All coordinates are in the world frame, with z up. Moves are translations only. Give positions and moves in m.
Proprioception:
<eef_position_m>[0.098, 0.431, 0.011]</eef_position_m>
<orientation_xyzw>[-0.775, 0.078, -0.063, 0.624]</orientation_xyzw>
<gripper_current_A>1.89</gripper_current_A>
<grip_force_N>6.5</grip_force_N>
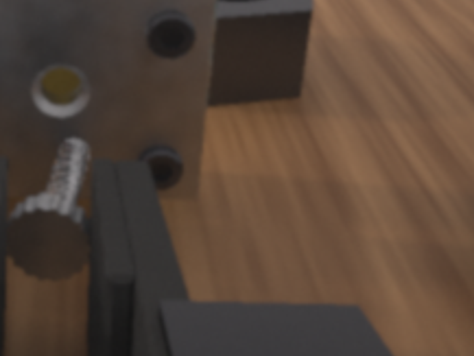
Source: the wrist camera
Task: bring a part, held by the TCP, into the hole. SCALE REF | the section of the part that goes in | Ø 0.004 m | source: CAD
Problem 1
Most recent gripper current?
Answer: 1.89 A

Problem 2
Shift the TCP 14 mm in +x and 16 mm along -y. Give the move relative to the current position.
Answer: [0.014, -0.016, 0.000]
